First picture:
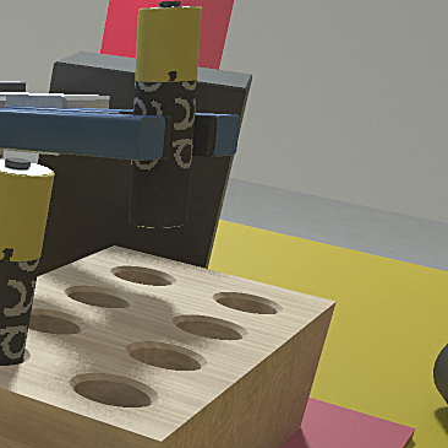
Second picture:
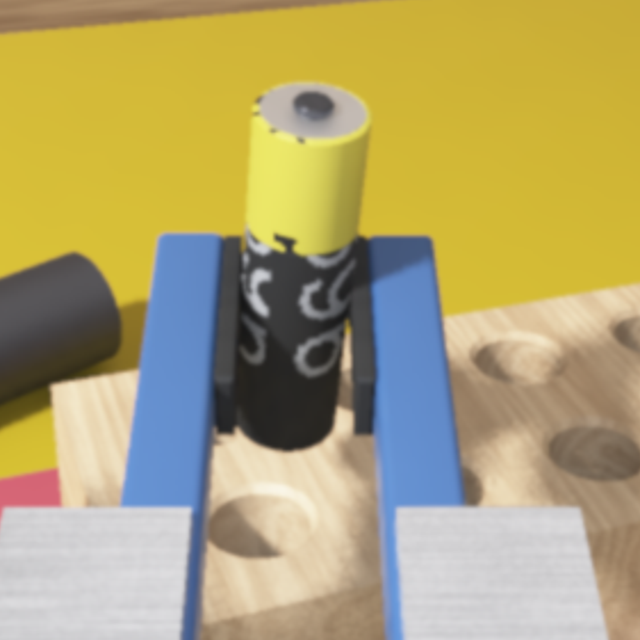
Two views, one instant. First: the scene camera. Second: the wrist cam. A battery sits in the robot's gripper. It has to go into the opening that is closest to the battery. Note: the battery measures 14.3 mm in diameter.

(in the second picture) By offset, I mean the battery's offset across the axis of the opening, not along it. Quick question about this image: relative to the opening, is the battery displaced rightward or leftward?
It's displaced rightward.
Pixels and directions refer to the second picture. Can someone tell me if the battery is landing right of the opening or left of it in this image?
It's landing right of it.
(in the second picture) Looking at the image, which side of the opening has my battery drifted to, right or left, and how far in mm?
Right, 3.5 mm
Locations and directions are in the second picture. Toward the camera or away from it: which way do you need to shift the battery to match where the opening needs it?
Toward
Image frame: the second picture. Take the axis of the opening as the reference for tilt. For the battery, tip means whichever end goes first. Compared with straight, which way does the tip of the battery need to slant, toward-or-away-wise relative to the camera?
Toward the camera
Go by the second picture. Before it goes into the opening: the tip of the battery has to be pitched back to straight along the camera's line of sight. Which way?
Toward the lens
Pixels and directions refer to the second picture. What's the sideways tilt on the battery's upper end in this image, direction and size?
Right, 4°
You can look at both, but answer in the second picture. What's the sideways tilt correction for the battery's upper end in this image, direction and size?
Left, 4°
